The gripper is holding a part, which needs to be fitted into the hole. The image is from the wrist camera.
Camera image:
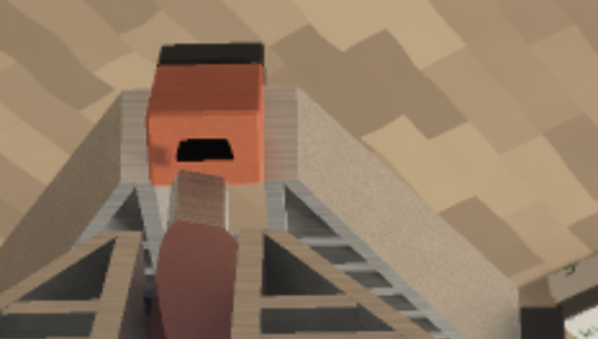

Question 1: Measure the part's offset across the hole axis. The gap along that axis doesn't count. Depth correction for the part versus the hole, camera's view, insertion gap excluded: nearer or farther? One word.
nearer
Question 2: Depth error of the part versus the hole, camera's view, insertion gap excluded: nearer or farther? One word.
farther
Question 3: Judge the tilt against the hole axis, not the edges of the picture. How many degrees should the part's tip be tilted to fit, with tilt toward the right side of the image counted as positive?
1.9°
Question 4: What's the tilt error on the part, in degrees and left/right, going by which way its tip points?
1.9° left
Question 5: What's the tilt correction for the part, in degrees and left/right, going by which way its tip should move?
1.9° right
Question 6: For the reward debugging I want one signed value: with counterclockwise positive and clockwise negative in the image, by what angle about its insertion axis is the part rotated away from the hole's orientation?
-12.9°
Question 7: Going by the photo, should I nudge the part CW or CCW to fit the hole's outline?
Nudge it 12.9° CCW.
